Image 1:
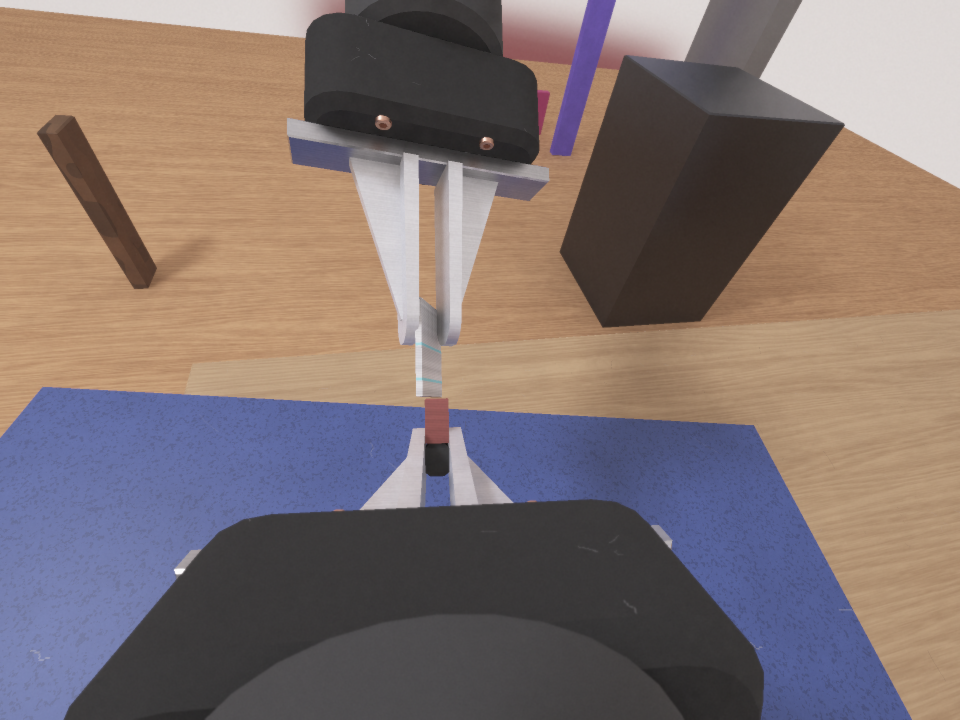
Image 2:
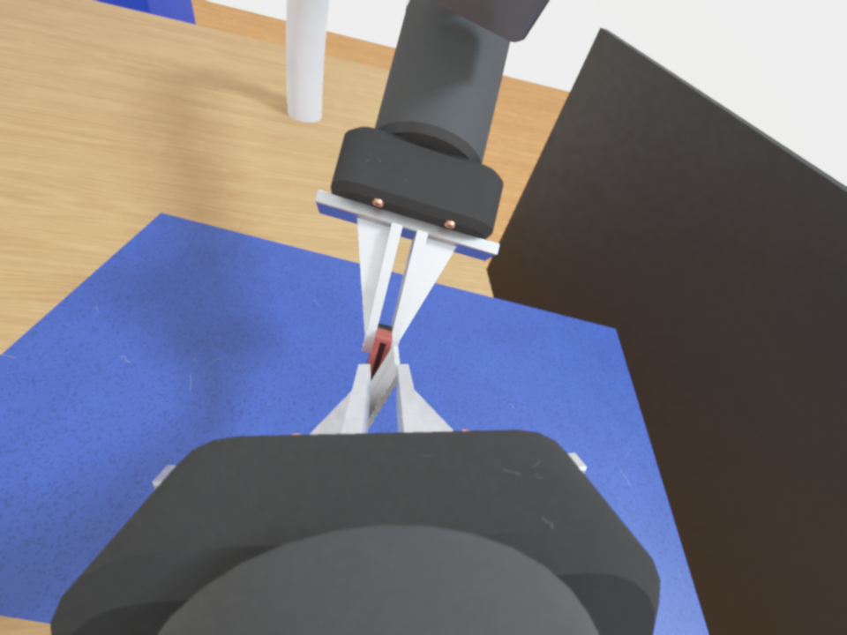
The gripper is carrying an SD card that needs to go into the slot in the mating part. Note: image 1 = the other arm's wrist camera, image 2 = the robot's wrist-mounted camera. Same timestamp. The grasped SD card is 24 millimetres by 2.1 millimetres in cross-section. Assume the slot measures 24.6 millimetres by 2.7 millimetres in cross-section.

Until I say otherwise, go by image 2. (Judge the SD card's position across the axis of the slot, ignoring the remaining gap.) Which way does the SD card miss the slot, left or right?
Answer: right

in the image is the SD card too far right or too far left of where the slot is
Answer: too far right

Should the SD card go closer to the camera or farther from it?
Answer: Farther

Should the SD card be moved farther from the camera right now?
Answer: Yes

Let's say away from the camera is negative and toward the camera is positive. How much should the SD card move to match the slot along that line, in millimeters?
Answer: -1.1 mm

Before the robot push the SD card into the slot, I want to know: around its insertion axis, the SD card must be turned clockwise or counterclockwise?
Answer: Counterclockwise

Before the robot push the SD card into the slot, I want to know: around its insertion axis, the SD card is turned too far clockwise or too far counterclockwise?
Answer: Too far clockwise

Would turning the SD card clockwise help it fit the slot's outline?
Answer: No.

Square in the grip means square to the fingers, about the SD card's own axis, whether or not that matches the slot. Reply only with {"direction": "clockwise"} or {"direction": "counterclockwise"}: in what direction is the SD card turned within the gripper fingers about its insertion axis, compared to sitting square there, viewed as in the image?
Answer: {"direction": "clockwise"}
